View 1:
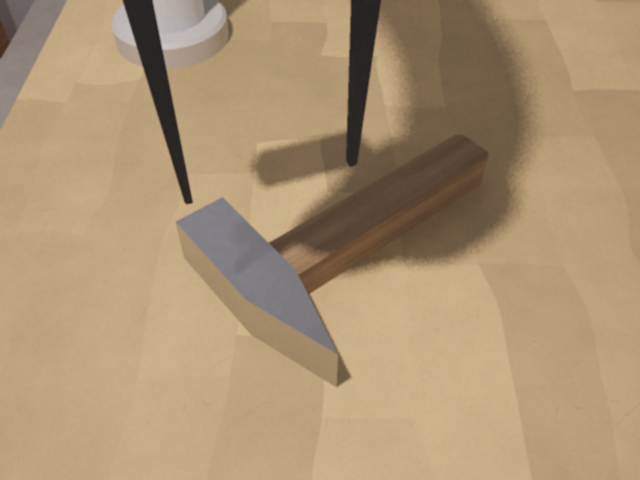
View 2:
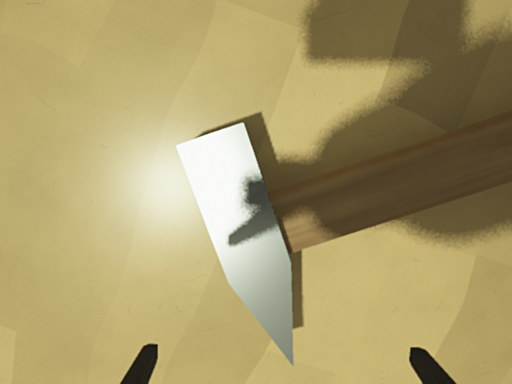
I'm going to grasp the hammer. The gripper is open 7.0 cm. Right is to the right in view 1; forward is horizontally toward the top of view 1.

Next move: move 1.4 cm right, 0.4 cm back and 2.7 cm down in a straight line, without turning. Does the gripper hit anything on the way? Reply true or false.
false
